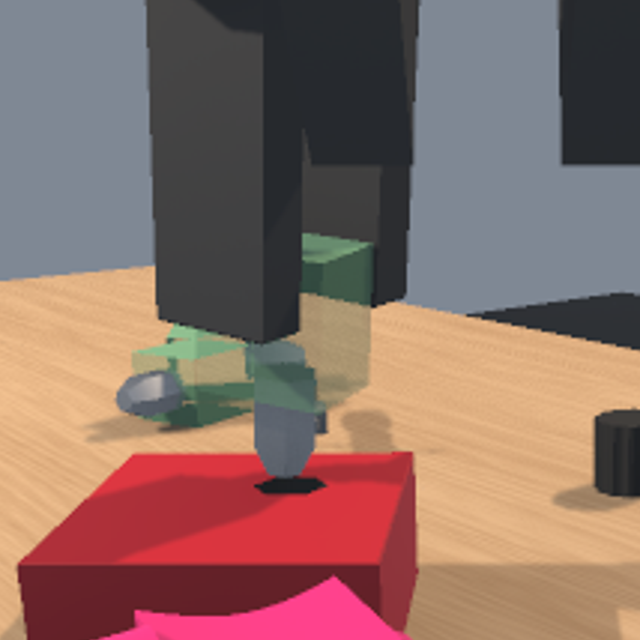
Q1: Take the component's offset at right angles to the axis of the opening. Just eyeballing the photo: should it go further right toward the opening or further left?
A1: It should go further right.
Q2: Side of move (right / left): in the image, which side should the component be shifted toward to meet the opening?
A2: Right
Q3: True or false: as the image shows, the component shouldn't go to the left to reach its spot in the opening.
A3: True
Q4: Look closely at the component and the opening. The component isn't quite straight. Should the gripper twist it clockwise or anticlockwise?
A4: anticlockwise
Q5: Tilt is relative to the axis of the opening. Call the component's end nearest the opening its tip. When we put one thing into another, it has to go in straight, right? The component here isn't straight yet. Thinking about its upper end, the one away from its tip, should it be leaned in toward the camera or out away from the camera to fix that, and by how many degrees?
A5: Out away from the camera, 5 degrees.
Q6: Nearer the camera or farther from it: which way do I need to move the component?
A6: Nearer the camera.
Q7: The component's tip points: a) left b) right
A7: a
